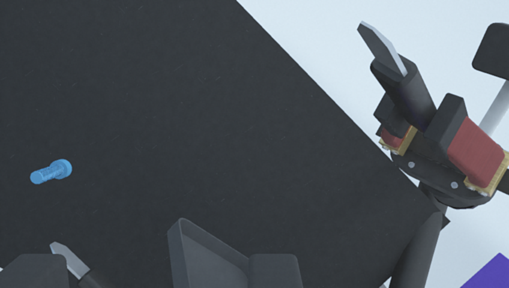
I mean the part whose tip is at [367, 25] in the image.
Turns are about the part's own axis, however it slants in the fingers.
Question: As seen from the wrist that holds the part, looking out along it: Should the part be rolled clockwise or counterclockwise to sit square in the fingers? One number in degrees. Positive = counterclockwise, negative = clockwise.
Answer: -12
